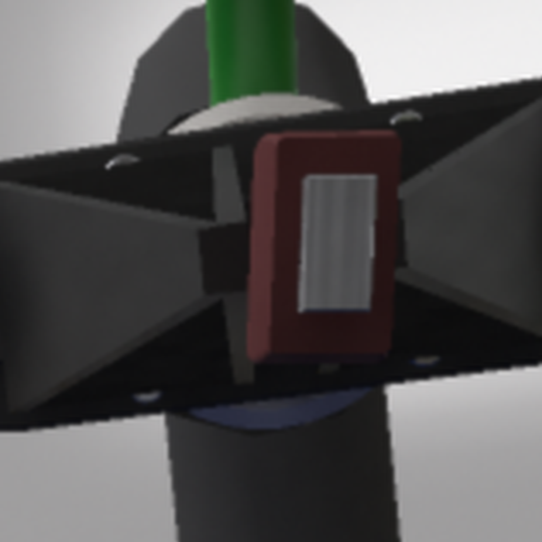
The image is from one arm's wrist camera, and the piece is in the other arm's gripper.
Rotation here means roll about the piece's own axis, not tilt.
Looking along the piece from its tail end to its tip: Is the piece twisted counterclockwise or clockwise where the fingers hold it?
Counterclockwise
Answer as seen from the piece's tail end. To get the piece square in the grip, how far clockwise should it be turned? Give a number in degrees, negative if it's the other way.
7
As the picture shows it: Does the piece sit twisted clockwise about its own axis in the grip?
Yes
